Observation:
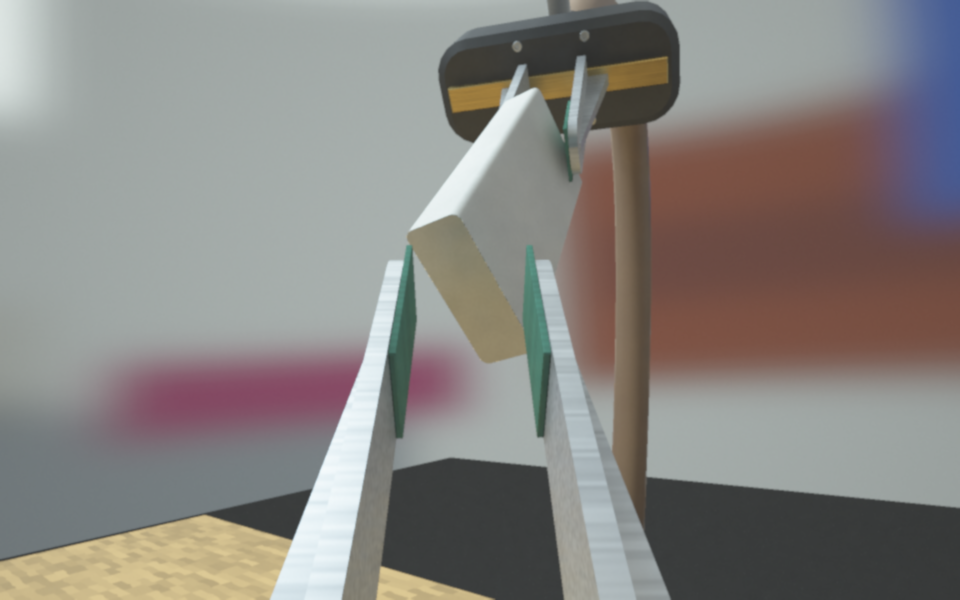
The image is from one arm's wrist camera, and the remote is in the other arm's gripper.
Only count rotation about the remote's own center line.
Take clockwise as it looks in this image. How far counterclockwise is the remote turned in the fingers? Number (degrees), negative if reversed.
+18
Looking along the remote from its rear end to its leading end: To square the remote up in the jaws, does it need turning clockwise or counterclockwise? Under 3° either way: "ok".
counterclockwise
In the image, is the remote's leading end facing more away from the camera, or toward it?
toward
